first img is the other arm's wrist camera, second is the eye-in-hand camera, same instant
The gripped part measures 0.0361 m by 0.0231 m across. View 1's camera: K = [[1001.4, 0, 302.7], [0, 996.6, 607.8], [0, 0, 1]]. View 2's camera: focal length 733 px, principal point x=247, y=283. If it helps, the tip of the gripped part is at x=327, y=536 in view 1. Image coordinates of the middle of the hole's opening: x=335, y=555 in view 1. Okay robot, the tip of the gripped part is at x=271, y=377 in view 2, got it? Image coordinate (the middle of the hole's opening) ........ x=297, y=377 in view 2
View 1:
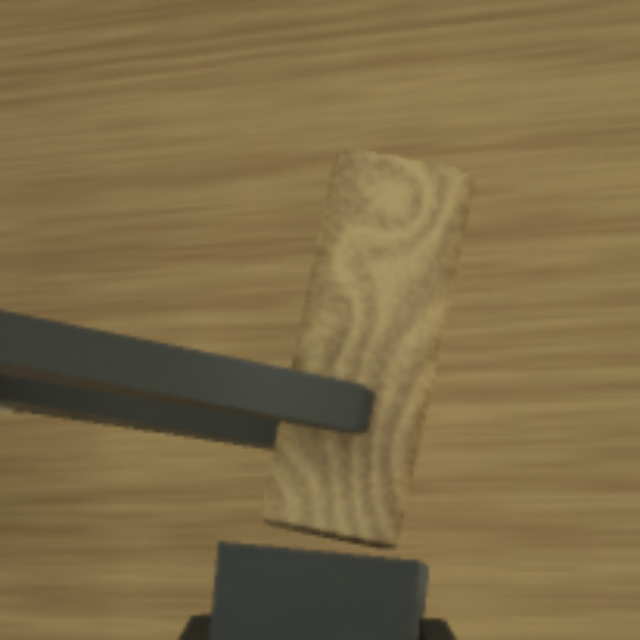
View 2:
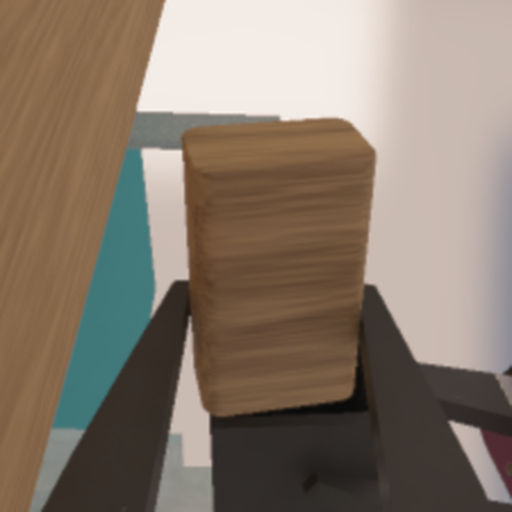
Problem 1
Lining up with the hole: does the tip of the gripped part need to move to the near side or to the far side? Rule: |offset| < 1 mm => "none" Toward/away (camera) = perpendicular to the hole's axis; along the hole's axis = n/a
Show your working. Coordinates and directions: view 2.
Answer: View 2: tip at x=271, y=377, hole at x=297, y=377
View 1: tip at x=327, y=536, hole at x=335, y=555
Let g be the gap along the axis, d the offset away from view 2's camera, and s the offset to the right in view 2
s ≈ -6.3 mm
In view 2 it looks -0.3 mm out along the axis: 0.69 g + 0.72 d + 0.02 s = -0.3
In view 1 it looks 3.2 mm out along the axis: 1.0 g + 0.02 s = 3.2
Solving: g = 3.3 mm, d = -3.4 mm
Final answer: Far side
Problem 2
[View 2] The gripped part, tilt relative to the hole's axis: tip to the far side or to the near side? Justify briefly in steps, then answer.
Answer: Tip at x=271, y=377
50 mm back along its center line: x=275, y=188
If it were straight, that would be at x=277, y=201
The difference has a component of 14.2 px to the far side
At about 2.68 px/mm, that's 14.2 / 2.68 = 5.3 mm
Its rear end leans asin(5.3 / 50) = 6° that way, so its tip points to the near side
Final answer: Near side
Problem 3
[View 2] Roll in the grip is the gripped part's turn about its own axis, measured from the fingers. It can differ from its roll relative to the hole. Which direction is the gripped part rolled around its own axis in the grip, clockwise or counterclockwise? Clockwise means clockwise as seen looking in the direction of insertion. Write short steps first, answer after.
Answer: Across its tip, its midline runs from x=199, y=386 to x=341, y=367
Square in the fingers, that would run from x=198, y=375 to x=344, y=378
So it's rolled about 14° counterclockwise
Final answer: Counterclockwise
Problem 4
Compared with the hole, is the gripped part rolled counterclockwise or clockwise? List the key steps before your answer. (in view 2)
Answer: Across its tip, its midline runs from x=199, y=386 to x=341, y=367
Matched to the hole, that would run from x=198, y=379 to x=344, y=374
So it's rolled about 9° counterclockwise
Final answer: Counterclockwise
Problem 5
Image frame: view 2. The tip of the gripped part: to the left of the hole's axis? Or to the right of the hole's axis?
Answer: Left
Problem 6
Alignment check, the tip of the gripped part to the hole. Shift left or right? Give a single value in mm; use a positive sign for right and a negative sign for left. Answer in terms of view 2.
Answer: +6.3
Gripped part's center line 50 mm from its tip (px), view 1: x=386, y=256
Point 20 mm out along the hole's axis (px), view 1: x=347, y=438
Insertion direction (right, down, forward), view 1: [-0.10, 0.99, 0.04]
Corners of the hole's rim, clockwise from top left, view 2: x=222, y=346, x=363, y=342, x=380, y=412, x=223, y=417
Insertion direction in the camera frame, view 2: [0.00, 0.77, 0.63]
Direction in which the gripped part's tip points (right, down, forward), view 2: [0.00, 0.84, 0.55]
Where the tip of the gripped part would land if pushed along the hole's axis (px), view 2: x=271, y=386
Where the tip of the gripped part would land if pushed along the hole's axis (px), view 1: x=325, y=554
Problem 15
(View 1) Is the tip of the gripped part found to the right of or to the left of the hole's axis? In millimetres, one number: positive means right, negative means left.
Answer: -1.8
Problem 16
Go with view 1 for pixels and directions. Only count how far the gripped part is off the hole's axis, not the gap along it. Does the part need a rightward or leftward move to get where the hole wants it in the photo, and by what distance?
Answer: Rightward, 1.8 mm
